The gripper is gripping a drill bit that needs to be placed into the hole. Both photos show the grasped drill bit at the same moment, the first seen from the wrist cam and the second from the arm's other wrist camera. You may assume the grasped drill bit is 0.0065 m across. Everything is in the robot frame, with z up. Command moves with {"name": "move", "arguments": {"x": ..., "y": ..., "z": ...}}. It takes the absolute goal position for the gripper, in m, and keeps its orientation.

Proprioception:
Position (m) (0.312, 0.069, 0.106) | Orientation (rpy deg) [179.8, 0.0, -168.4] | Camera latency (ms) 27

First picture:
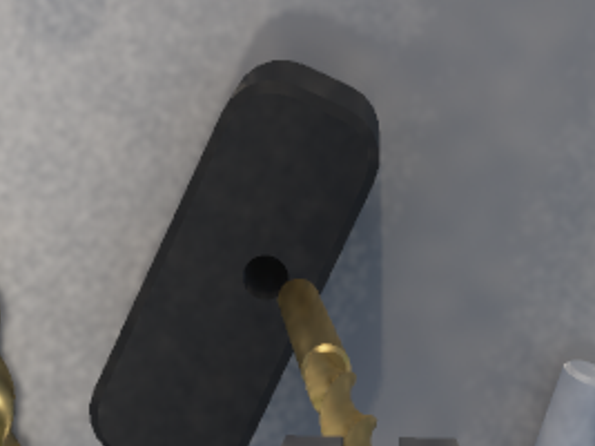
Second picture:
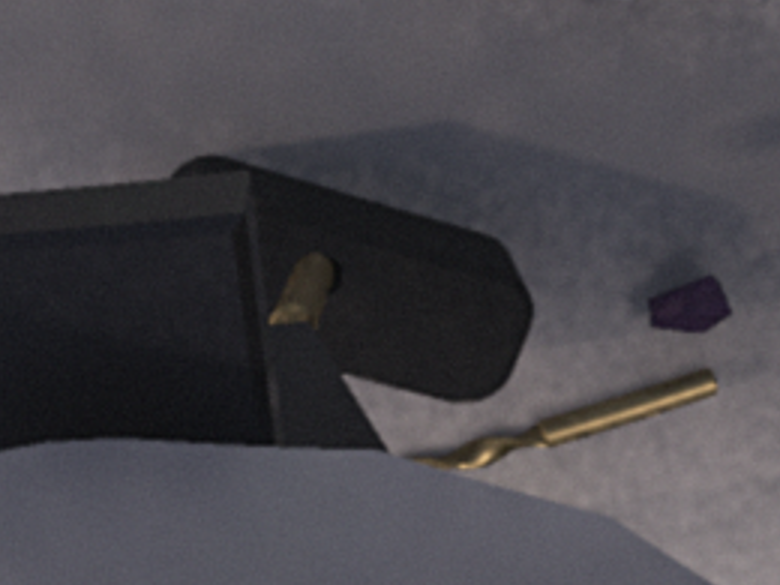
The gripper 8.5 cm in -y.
{"name": "move", "arguments": {"x": 0.312, "y": -0.016, "z": 0.106}}
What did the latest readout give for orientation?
[179.8, 0.0, -168.4]
